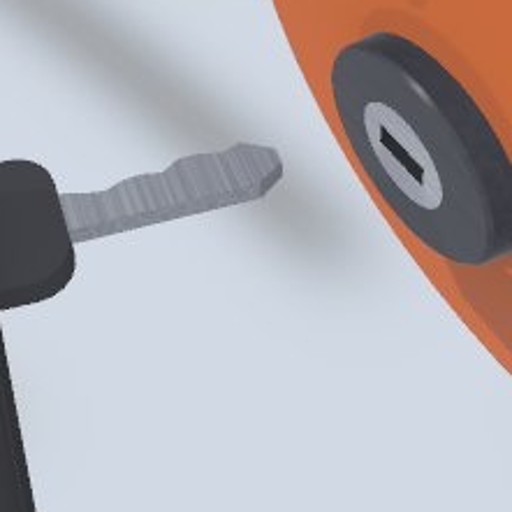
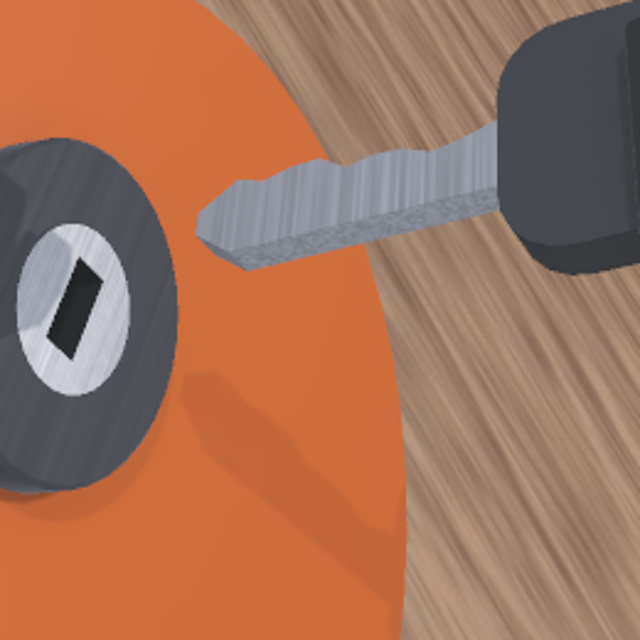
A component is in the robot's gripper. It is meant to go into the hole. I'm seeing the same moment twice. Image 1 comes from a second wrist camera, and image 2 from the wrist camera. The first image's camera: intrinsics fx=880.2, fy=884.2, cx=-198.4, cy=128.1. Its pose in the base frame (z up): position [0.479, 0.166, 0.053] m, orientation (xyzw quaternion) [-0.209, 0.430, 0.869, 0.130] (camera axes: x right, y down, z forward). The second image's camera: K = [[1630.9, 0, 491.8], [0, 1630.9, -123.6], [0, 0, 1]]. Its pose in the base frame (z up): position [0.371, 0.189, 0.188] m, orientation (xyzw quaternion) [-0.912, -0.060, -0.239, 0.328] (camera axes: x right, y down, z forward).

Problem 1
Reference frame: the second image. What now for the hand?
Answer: Swing the component's tail end 5.6 deg toward the bottom of the picture and 7.9 deg nearer to the camera, pivoting on its tip. Roll it 3.7 deg clockwise, as seen from its tail end. Shift the component 4 mm toward the bottom of the picture and 3 mm nearer to the camera. Then guide it straight in.
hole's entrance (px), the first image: (401, 154)
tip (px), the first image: (279, 162)
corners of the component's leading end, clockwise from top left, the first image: (275, 148), (281, 160), (282, 176), (276, 164)
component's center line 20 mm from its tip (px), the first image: (96, 208)
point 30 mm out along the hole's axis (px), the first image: (126, 268)
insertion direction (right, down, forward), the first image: [0.89, -0.42, -0.19]
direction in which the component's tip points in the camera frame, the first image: [0.92, -0.28, -0.27]
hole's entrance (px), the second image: (75, 308)
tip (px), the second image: (206, 233)
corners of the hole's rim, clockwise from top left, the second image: (78, 256), (103, 280), (71, 361), (45, 337)
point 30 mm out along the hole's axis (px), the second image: (431, 264)
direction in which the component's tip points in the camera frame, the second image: [-0.92, 0.28, 0.27]
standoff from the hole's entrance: 10 mm
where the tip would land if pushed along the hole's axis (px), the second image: (97, 249)
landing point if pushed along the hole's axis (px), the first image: (371, 123)
